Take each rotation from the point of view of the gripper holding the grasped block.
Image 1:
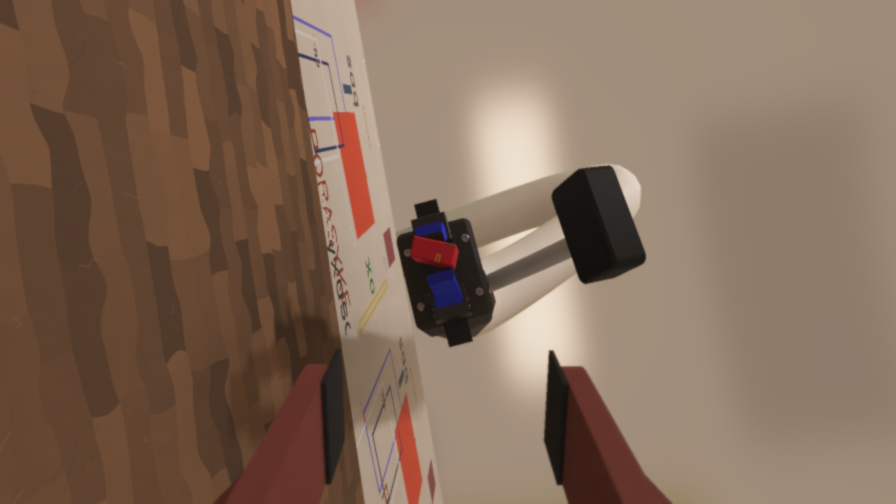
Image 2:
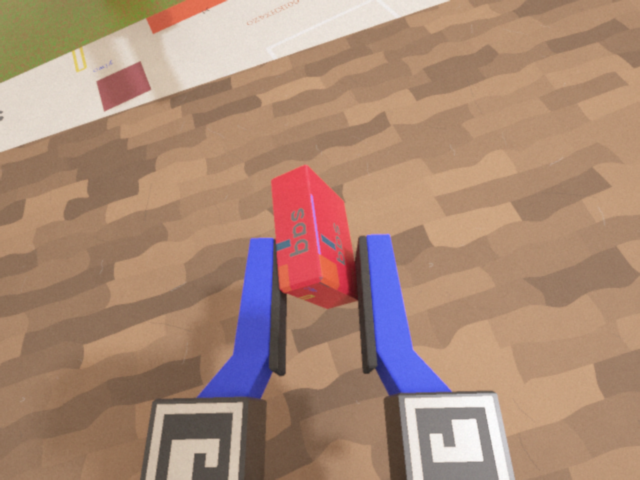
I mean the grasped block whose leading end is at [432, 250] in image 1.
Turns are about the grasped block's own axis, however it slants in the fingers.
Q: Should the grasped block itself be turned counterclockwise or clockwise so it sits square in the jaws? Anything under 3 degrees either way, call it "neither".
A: clockwise
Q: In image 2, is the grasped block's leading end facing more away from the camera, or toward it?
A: away
